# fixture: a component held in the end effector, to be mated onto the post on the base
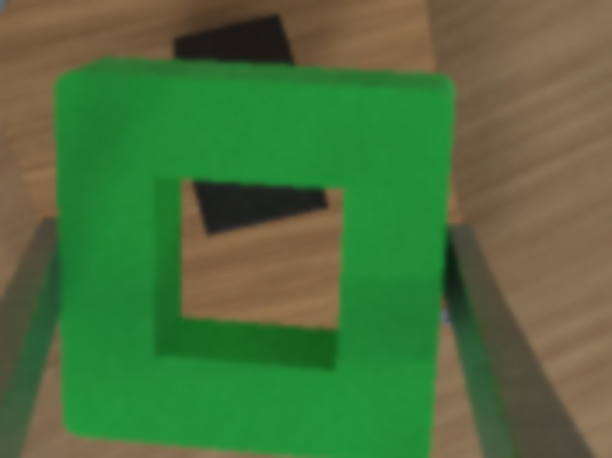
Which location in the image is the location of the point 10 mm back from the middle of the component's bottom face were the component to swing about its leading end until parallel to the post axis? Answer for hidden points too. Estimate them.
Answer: (272, 280)
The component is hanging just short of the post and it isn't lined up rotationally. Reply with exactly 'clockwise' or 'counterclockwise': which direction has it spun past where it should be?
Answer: clockwise
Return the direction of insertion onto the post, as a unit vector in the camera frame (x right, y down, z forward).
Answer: [-0.10, -0.45, 0.89]
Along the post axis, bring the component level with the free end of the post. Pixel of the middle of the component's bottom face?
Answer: (249, 149)
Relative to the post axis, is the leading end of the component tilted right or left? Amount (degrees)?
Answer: right, 12 degrees
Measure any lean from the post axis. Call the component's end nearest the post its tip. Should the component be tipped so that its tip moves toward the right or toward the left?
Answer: Its tip should move toward the left.
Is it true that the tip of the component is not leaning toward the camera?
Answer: Yes
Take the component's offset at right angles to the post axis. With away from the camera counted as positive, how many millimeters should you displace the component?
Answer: 4 mm
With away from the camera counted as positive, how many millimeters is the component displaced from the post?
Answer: -4 mm
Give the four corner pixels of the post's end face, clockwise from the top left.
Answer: (192, 136), (295, 113), (315, 205), (216, 228)
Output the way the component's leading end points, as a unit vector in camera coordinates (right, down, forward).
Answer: [0.15, -0.27, 0.95]
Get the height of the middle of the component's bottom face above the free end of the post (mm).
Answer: 30 mm
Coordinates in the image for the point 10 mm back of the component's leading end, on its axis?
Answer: (251, 265)
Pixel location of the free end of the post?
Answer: (255, 171)
